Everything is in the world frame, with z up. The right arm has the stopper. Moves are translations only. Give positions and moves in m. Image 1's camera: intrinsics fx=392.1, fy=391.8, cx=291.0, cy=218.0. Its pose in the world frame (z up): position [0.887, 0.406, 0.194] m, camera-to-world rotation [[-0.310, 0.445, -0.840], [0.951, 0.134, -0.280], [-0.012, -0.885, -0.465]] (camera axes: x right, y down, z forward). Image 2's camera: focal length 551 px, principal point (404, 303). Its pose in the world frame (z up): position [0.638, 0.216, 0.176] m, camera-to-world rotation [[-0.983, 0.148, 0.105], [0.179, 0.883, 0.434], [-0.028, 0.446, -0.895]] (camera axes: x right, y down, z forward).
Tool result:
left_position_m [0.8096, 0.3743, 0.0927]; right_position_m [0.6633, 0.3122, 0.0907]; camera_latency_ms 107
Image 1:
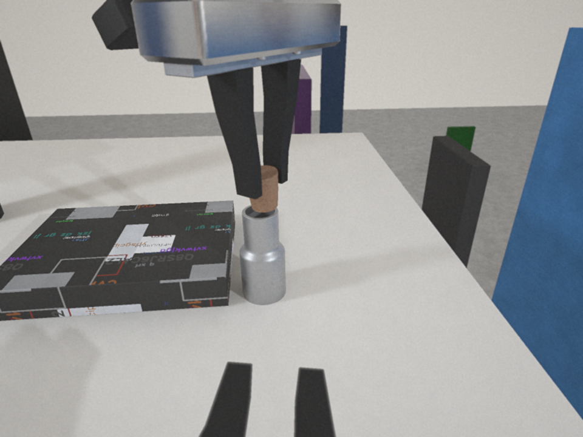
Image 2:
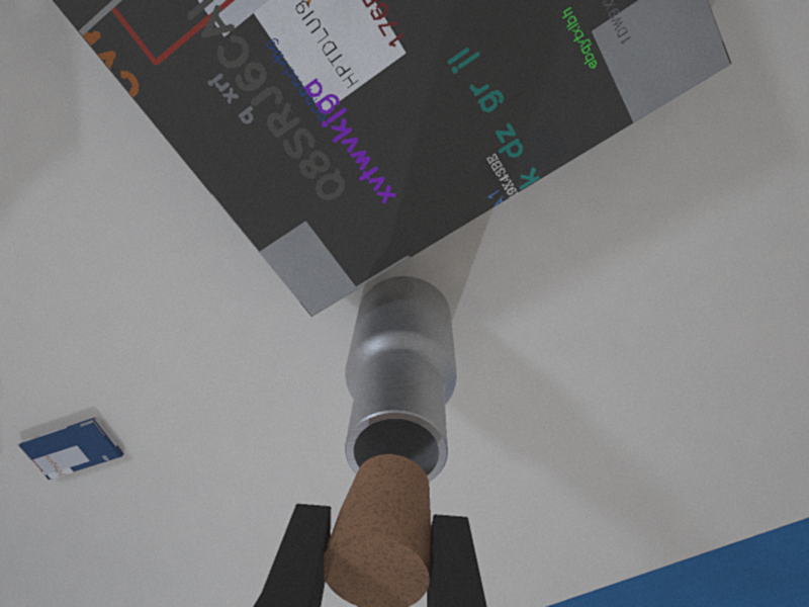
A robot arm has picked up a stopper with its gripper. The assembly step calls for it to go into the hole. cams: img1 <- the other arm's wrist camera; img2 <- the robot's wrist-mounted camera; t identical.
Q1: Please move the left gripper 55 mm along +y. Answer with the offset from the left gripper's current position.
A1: [0.0000, 0.0550, 0.0000]
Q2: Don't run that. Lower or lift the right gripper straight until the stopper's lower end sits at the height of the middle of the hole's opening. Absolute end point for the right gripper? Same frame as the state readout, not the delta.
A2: [0.6633, 0.3122, 0.0853]
